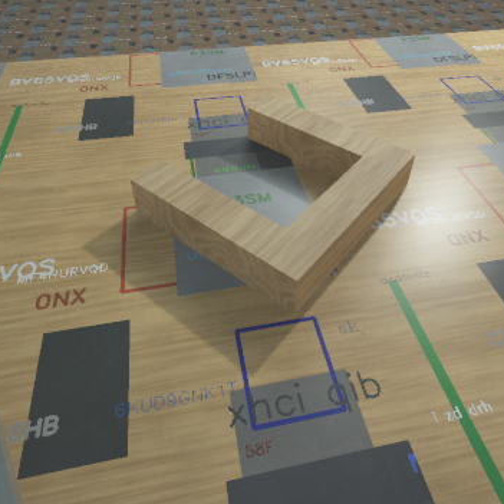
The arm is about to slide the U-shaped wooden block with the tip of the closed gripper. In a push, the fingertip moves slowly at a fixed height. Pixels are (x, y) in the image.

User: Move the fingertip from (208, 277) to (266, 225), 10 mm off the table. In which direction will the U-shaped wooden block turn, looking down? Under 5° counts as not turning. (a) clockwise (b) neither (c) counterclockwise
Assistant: b
